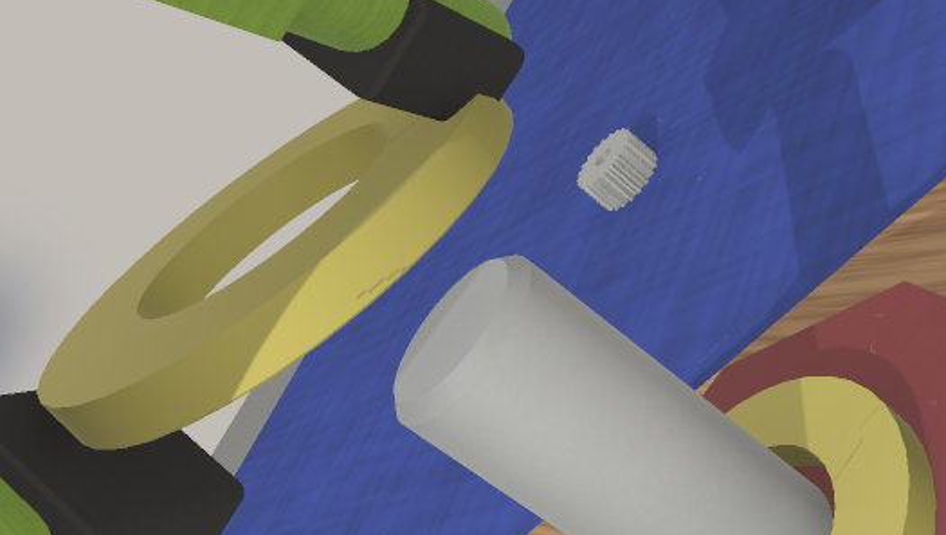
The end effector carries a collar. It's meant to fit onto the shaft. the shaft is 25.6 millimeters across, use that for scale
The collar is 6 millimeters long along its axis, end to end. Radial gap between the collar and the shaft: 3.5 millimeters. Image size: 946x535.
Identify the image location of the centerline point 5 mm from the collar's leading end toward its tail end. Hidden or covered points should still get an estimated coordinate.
(270, 222)
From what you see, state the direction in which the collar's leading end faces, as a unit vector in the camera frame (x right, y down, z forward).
[0.52, 0.76, 0.39]
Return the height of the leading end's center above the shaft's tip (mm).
21.9 mm
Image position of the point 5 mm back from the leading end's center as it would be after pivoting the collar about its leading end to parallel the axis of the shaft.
(261, 229)
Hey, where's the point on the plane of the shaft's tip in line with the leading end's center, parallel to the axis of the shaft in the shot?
(451, 365)
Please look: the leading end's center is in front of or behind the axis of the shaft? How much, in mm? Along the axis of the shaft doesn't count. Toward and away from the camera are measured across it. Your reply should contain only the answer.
In front, 8.6 mm
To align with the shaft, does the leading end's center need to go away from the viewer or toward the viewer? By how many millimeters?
Away, 8.6 mm
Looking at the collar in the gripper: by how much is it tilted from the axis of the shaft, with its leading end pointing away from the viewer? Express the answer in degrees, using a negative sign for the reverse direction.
4
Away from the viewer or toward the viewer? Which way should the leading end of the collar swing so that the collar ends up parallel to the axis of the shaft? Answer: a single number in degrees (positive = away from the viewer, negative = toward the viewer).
-4
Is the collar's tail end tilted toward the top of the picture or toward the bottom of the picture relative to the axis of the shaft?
Up
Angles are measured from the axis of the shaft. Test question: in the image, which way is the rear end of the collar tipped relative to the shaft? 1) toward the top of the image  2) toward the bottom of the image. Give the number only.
1
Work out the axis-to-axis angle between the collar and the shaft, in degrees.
15°
